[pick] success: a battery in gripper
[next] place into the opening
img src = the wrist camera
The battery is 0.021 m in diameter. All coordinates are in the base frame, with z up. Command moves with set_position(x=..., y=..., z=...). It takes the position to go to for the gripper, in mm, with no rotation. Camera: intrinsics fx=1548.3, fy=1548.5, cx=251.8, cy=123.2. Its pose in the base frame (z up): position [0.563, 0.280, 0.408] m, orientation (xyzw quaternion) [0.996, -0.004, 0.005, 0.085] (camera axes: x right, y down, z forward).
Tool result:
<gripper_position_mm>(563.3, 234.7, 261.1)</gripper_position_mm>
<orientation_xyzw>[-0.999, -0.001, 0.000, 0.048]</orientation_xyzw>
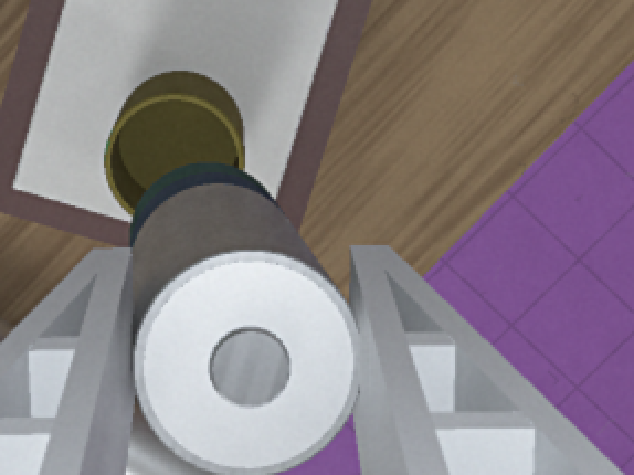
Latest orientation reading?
[-0.999, -0.001, 0.000, 0.048]

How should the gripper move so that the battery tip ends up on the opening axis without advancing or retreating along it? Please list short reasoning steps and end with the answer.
Now at (563.3, 234.7, 261.1)
Move by (-7.6, -5.3, 0.0)
x: 563.3 - 7.6 = 555.7
y: 234.7 - 5.3 = 229.4
z: 261.1 + 0.0 = 261.1
So: set_position(x=555.7, y=229.4, z=261.1)
